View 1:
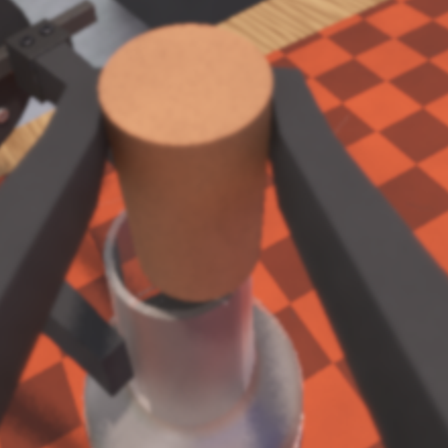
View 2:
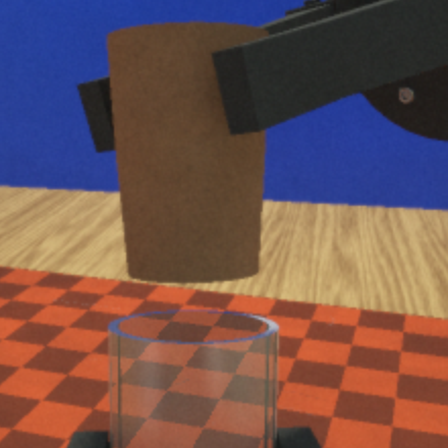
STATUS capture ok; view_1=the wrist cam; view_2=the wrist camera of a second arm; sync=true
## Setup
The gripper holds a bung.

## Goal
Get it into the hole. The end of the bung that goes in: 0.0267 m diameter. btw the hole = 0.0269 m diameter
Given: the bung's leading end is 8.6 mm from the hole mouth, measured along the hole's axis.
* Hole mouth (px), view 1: [177, 246]
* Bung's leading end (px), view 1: [198, 241]
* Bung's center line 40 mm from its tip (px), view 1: [185, 85]
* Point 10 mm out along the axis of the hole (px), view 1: [174, 215]
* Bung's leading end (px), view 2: [193, 272]
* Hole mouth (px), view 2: [193, 325]
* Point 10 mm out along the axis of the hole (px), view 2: [193, 269]
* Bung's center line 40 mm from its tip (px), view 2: [188, 46]
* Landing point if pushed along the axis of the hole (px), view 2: [193, 318]
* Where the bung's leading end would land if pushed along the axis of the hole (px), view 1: [200, 267]
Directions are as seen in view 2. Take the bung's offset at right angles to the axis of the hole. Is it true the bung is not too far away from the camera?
No
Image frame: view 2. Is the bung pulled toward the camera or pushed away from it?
pushed
